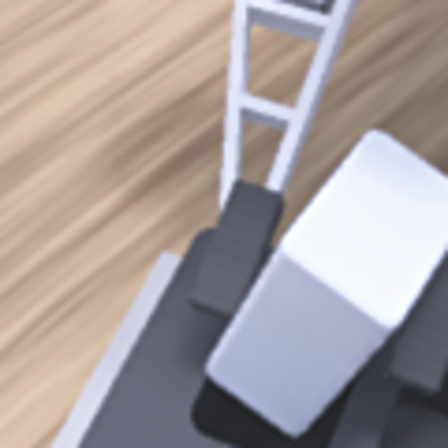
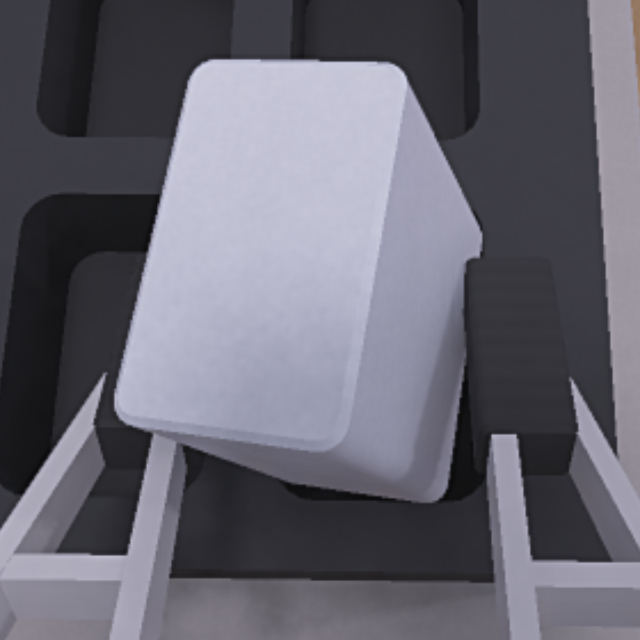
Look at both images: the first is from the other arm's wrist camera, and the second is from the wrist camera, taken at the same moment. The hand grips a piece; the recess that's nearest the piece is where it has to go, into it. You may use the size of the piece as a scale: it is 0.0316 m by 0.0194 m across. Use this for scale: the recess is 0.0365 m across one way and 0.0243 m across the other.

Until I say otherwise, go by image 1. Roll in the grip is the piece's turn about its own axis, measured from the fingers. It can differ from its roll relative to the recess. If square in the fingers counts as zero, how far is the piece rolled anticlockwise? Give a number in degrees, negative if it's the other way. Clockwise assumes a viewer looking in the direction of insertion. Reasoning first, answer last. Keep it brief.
Across its lower end, its midline runs from (251, 313) to (335, 374)
Square in the fingers, that would run from (247, 319) to (338, 369)
So it's rolled about 9° clockwise
So: -9

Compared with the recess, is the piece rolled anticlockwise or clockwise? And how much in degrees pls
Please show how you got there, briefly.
Across its lower end, its midline runs from (251, 313) to (335, 374)
Matched to the recess, that would run from (247, 319) to (338, 369)
So it's rolled about 9° clockwise
So: Clockwise, 9°

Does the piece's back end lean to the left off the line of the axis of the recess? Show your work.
Lower end at (293, 344)
30 mm back along its center line: (363, 249)
If it were straight, that would be at (315, 228)
The difference has a component of 51.2 px to the right
At about 6.71 px/mm, that's 51.2 / 6.71 = 7.6 mm
Its back end leans asin(7.6 / 30) = 15° that way, so its lower end points to the left
So: No

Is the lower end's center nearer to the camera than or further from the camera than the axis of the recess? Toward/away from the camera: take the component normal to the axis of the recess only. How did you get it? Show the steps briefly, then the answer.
Image 1: lower end at (293, 344), recess at (285, 370)
Image 2: lower end at (381, 350), recess at (381, 341)
Let g be the gap along the axis, d the offset away from image 1's camera, and s the offset to the right in image 1
s ≈ 0.5 mm
In image 1 it looks 4.7 mm out along the axis: 0.57 g + 0.82 d = 4.7
In image 2 it looks -1.0 mm out along the axis: 0.25 g - 0.95 d - 0.21 s = -1.0
Solving: g = 5.0 mm, d = 2.3 mm
So: Further

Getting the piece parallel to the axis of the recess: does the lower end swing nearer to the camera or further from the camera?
Nearer

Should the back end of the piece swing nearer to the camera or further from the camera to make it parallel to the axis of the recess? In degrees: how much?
Further, 3°

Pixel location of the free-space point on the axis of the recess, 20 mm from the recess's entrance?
(298, 300)

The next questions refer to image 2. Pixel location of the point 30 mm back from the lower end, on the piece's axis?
(292, 267)

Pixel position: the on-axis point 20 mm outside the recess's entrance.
(383, 290)

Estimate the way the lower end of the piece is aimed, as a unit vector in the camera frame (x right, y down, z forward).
[0.27, 0.32, 0.91]

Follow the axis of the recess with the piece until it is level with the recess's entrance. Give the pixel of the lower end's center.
(381, 360)

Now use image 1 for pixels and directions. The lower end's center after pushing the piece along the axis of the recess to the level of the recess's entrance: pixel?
(290, 360)
